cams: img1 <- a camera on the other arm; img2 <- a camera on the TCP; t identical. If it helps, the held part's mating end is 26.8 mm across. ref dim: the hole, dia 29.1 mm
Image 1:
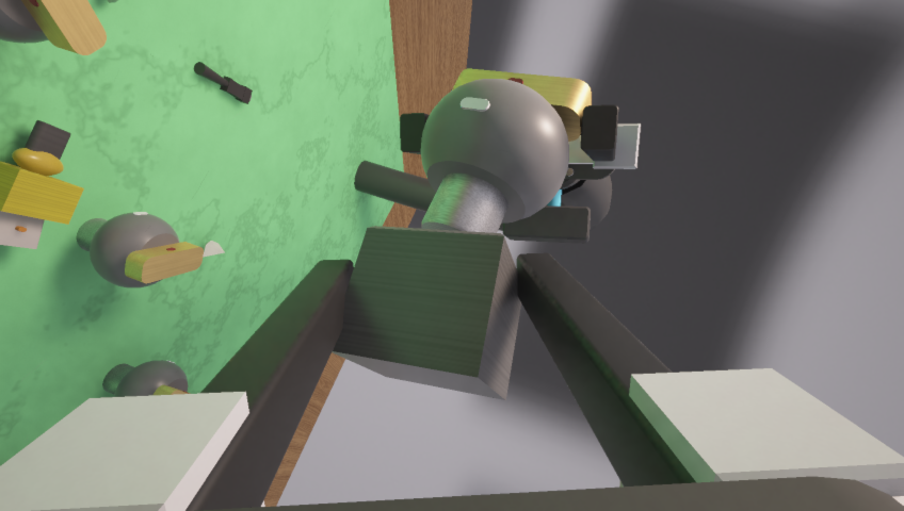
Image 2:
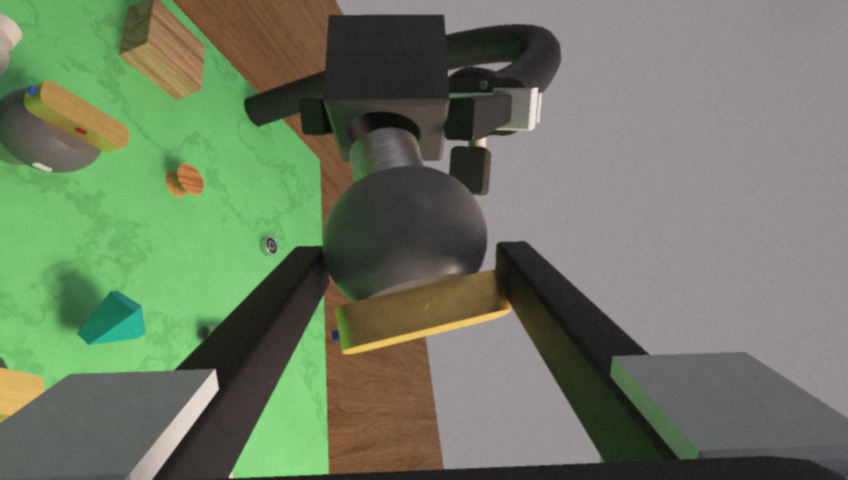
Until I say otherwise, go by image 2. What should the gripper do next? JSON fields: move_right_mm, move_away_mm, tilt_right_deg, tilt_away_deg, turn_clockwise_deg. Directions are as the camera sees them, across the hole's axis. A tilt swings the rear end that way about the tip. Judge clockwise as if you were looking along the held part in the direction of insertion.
{"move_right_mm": 0.0, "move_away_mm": 3.3, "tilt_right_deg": -12, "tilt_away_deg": 1, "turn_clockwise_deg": 0}
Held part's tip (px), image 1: (453, 240)
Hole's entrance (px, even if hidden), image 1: (445, 256)
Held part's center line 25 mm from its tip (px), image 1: (479, 184)
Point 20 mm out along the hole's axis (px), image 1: (457, 207)
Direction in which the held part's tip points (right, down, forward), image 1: [-0.40, 0.87, -0.30]
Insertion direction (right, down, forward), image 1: [-0.21, 0.90, -0.38]
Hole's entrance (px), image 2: (383, 135)
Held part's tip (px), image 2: (383, 148)
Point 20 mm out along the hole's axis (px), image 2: (383, 179)
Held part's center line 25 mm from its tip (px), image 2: (397, 205)
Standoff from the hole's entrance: 7.9 mm
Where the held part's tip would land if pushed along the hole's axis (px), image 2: (383, 130)
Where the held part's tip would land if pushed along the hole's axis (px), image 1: (448, 260)

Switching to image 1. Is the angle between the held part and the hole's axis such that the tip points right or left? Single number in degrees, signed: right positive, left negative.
-11.0

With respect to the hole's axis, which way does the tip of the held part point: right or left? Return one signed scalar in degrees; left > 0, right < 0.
11.0
